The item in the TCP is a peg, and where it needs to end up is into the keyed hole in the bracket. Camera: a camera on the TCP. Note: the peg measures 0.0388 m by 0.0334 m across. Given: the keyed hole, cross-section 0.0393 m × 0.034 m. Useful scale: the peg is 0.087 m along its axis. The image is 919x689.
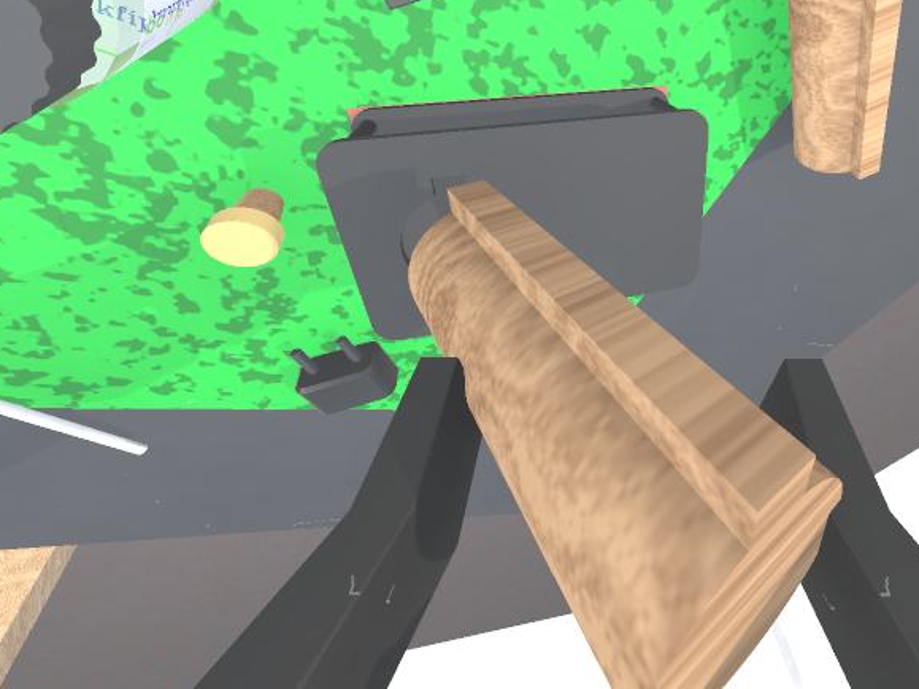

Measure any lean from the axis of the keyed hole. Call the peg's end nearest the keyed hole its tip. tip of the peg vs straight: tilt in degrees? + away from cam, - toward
+5°
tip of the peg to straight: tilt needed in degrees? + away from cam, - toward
-5°
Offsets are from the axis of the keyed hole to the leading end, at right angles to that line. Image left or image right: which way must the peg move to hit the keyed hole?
Image left
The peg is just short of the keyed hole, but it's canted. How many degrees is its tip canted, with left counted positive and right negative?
+20°
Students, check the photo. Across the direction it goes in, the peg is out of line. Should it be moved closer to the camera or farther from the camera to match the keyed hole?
Farther
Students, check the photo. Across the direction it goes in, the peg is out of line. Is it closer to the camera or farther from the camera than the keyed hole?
Closer
